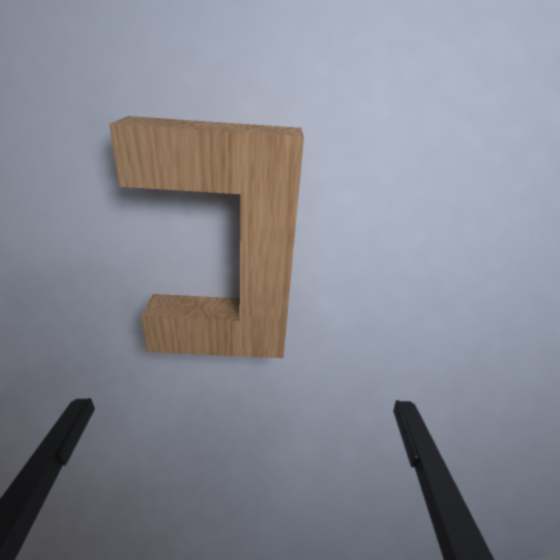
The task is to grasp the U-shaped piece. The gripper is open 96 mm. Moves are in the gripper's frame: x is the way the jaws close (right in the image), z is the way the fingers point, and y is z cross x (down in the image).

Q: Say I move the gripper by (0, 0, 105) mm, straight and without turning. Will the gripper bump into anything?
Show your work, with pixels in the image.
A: Path of the gripper's tip: (244, 404) to (259, 252)
Height above the table: 131 mm to 25 mm
Nothing is in the way.
Answer: No.

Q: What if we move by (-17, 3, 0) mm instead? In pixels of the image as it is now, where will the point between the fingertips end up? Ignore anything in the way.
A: (193, 409)

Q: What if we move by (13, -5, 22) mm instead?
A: (283, 346)

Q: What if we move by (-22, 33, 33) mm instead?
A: (202, 393)

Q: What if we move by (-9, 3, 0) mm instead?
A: (216, 409)
